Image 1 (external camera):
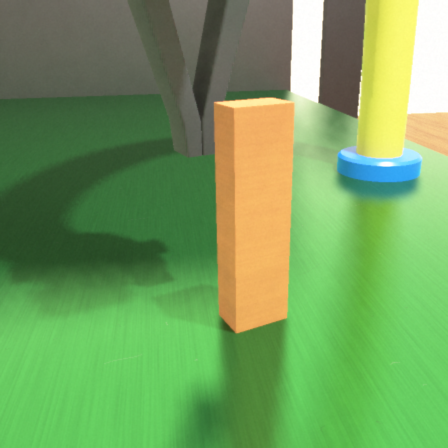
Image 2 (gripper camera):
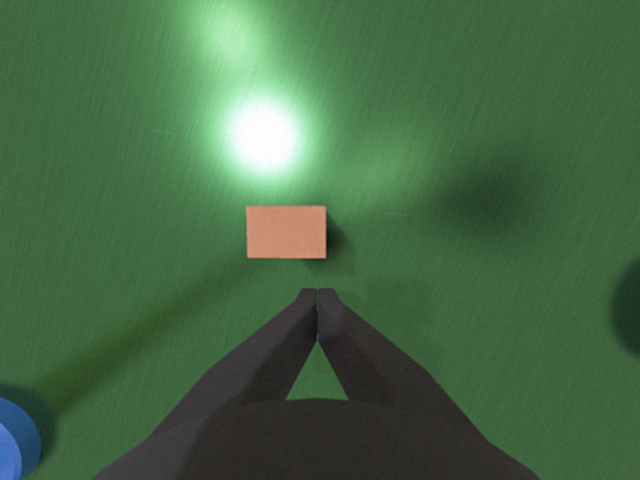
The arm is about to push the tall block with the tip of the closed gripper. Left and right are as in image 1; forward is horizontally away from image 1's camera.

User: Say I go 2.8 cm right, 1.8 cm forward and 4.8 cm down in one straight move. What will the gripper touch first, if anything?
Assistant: Nothing
